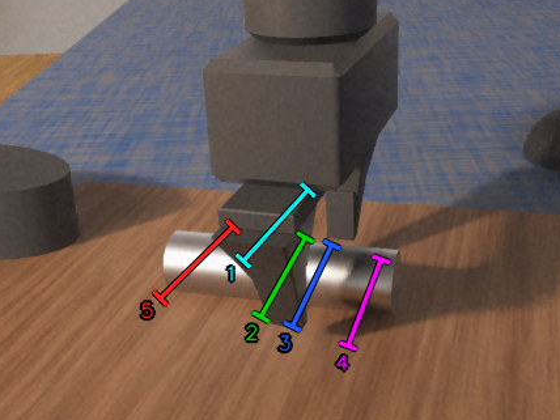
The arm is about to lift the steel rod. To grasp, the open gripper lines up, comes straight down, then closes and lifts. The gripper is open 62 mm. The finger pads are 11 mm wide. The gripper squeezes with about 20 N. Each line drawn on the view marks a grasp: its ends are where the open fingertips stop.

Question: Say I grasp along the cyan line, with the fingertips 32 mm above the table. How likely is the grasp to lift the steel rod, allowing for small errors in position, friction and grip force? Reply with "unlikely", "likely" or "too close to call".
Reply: unlikely
